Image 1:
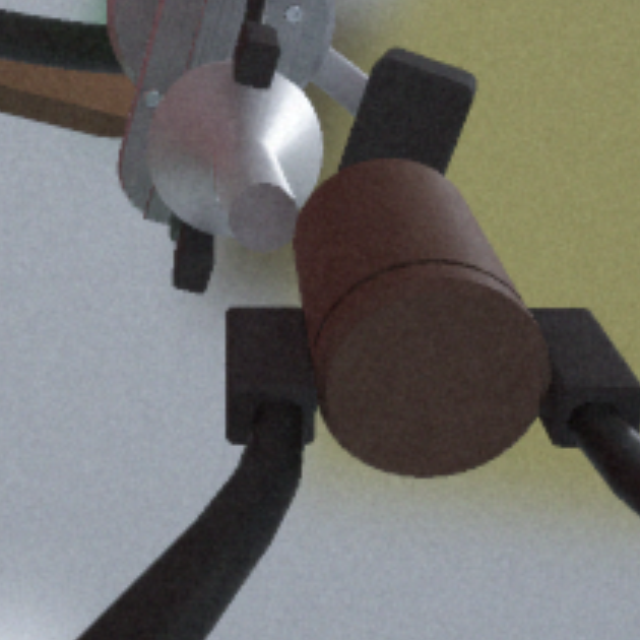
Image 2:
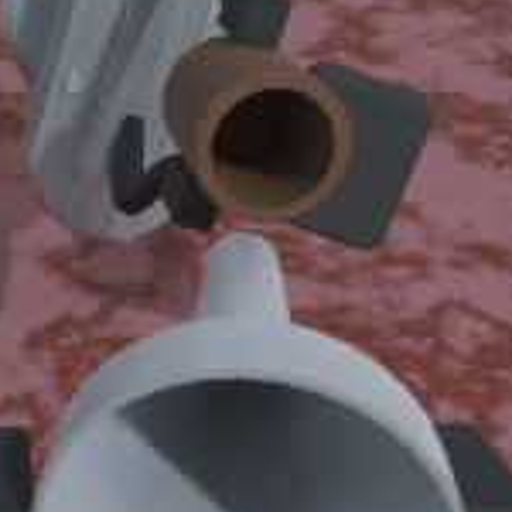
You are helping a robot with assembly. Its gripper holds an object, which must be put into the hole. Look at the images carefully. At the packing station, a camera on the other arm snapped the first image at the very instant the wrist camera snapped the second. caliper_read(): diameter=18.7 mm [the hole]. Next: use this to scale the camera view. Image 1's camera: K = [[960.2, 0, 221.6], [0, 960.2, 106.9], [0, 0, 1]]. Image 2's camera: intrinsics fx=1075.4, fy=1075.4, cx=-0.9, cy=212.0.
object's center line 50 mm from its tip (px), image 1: (238, 159)
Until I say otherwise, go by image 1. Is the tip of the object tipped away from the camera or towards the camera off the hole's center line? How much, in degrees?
towards, 11°
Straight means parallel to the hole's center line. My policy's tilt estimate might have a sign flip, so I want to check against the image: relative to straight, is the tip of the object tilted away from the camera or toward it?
The tip is tilted toward the camera.
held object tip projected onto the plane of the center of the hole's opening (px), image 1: (267, 255)
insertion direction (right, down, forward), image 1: [0.00, 0.32, -0.95]
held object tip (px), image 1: (263, 217)
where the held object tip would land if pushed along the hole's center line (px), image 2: (225, 237)
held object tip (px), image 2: (242, 265)
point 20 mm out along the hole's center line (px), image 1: (361, 181)
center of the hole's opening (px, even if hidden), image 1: (382, 240)
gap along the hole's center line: 1.2 cm
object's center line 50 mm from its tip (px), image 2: (241, 443)
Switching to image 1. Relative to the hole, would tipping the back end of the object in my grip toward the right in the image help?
Yes
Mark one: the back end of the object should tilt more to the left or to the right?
right
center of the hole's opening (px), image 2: (272, 149)
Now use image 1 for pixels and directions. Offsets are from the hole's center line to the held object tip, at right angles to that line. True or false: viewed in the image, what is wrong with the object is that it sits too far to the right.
False
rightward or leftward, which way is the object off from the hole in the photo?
leftward
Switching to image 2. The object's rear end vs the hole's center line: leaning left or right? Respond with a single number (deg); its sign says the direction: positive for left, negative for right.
13
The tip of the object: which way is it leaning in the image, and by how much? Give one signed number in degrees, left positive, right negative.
-13°
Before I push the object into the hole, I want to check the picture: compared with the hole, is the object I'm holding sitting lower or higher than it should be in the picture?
lower
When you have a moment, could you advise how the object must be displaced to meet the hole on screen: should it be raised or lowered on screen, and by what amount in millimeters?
Raised, 14 mm
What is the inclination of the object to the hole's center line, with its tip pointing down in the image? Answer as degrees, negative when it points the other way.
0
